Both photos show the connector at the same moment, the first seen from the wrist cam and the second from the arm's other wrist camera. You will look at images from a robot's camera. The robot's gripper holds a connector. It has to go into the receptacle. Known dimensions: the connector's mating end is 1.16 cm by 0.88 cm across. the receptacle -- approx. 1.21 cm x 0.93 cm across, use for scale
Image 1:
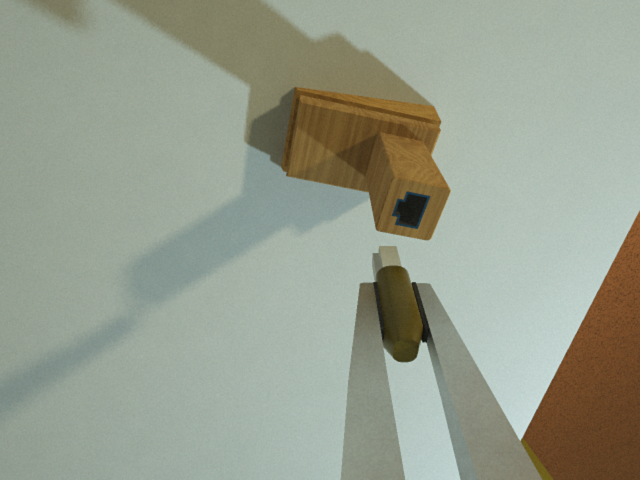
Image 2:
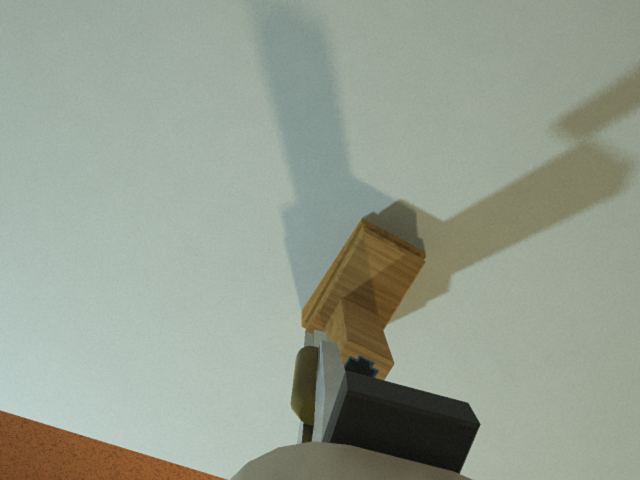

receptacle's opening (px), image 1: (412, 210)
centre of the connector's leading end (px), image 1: (386, 258)
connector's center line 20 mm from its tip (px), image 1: (393, 291)
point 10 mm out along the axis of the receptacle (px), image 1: (417, 224)
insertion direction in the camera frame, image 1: [0.01, -0.53, 0.85]
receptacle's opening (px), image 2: (359, 371)
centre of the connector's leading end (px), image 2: (316, 342)
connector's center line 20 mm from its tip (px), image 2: (316, 368)
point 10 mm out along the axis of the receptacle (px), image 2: (361, 385)
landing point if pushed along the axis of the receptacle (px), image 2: (316, 342)
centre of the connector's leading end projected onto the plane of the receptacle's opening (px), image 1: (386, 257)

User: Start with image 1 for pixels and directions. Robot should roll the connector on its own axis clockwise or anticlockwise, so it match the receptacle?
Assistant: clockwise

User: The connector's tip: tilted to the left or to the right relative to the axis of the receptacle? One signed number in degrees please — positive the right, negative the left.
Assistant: 0

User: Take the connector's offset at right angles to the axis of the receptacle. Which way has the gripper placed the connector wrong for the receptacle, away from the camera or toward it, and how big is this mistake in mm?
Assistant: Away from the camera, 17.2 mm.

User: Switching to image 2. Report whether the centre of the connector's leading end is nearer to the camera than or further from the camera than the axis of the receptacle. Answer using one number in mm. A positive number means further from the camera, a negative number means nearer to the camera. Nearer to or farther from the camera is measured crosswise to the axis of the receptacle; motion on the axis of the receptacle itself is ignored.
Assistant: -14.6
